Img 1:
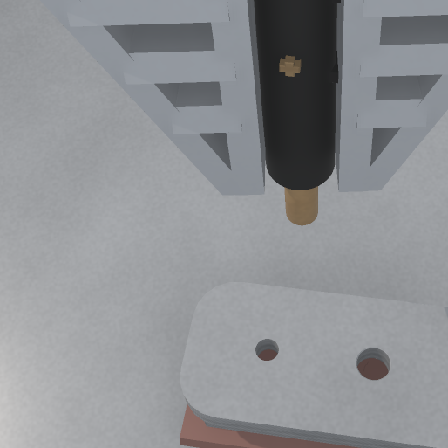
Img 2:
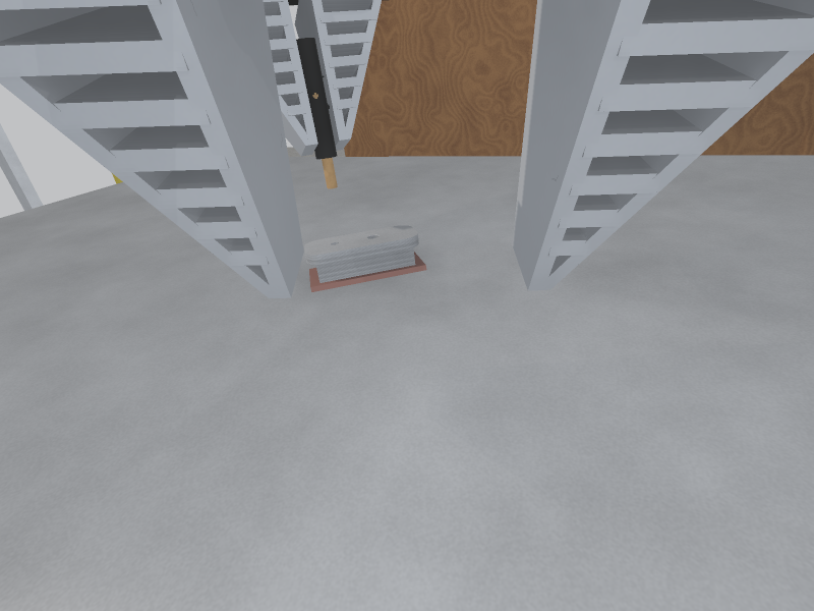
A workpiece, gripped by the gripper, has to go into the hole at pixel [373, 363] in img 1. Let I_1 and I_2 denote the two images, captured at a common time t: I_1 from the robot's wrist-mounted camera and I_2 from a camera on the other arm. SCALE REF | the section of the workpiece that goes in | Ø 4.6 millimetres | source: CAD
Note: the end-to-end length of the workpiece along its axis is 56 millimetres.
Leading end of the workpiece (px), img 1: x=302, y=212
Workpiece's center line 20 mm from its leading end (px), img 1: x=299, y=126
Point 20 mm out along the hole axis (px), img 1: x=382, y=309
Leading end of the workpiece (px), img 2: x=332, y=187
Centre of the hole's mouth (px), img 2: x=373, y=236
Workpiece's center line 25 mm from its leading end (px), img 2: x=320, y=126
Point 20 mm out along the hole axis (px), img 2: x=365, y=189
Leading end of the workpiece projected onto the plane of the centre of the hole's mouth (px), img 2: x=341, y=234
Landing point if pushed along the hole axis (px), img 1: x=304, y=278

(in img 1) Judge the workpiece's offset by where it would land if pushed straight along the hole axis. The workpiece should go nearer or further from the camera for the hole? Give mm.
Nearer, 14.0 mm.

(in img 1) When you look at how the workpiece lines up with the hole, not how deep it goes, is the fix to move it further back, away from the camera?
No

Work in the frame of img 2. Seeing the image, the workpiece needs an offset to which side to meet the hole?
The right

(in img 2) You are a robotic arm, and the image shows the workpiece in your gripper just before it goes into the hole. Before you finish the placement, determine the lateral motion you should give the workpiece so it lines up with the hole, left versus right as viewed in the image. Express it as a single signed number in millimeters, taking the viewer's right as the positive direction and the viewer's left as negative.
+13.8 mm
